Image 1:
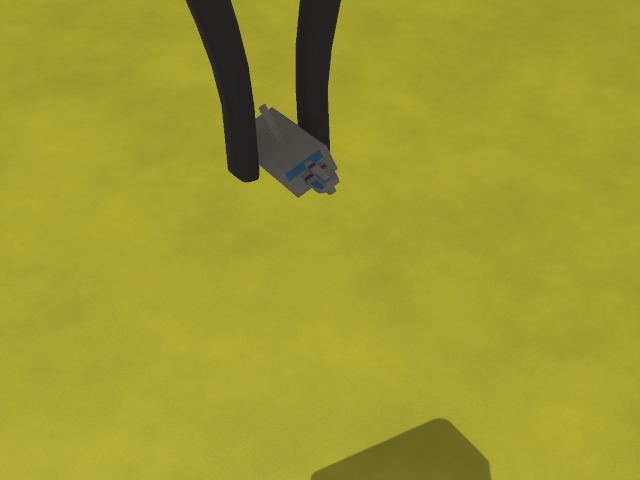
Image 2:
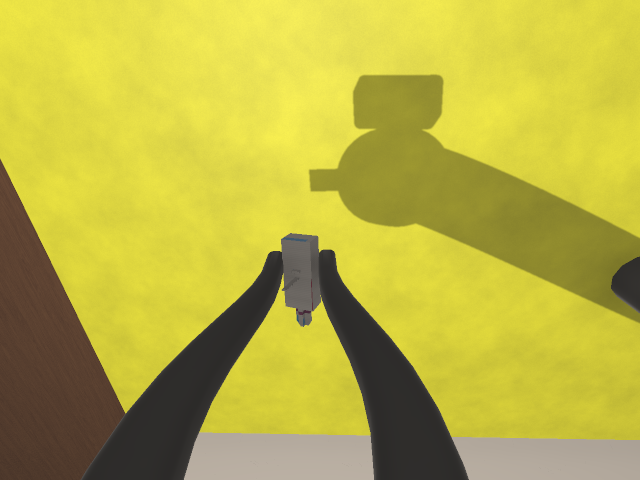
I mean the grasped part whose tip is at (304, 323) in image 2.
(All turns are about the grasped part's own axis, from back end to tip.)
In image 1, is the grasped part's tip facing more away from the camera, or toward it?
Toward

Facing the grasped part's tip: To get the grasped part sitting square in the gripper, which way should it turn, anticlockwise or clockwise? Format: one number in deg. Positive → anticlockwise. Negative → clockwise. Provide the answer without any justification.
-23
